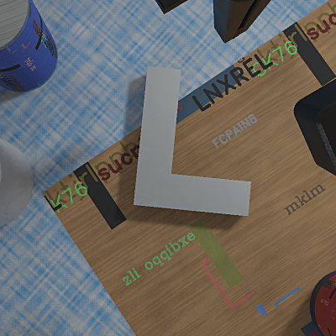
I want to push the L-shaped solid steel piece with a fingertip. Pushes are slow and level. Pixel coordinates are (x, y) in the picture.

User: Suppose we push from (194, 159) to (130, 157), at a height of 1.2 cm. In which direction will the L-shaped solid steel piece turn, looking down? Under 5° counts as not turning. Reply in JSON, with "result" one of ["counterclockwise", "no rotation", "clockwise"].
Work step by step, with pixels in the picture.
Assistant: In the picture, it goes mostly left.
The center of mass is at (175, 158).
The push's line passes through the center of mass.
Pushing left, through the center of mass, slides it with almost no turn.
Answer: {"result": "no rotation"}
